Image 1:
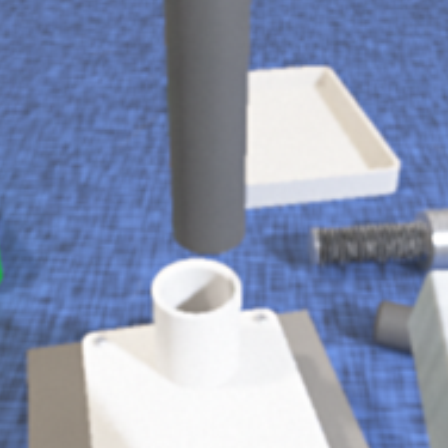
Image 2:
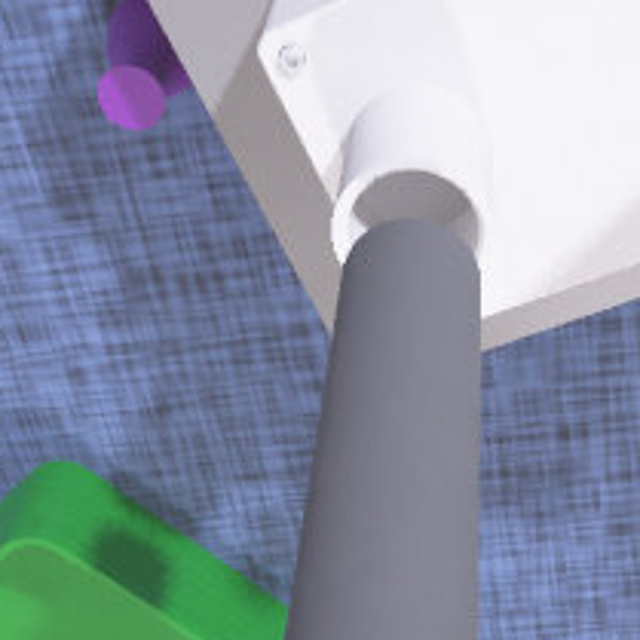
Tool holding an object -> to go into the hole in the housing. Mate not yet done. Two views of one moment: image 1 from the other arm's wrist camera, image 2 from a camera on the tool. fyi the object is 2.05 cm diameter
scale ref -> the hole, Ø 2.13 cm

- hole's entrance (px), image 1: (196, 287)
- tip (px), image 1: (208, 237)
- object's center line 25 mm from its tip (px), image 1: (208, 160)
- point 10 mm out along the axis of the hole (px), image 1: (196, 261)
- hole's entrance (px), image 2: (413, 234)
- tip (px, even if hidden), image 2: (412, 274)
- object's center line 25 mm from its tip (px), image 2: (404, 368)
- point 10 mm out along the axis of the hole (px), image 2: (410, 265)
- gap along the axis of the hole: 20 mm
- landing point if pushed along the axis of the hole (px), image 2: (416, 212)
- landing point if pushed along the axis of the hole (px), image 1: (208, 290)
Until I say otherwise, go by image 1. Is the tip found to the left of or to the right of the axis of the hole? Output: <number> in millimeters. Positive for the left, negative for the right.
-4
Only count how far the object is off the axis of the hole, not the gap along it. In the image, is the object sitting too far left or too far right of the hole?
Right
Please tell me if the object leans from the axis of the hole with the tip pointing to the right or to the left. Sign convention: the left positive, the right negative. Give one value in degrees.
0
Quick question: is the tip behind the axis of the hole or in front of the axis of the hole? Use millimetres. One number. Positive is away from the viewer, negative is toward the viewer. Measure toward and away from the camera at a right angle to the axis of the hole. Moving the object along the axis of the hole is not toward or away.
-1
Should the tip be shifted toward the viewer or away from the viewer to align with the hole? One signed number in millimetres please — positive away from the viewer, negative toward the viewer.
+1
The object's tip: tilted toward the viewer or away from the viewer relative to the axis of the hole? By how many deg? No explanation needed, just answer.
0 degrees
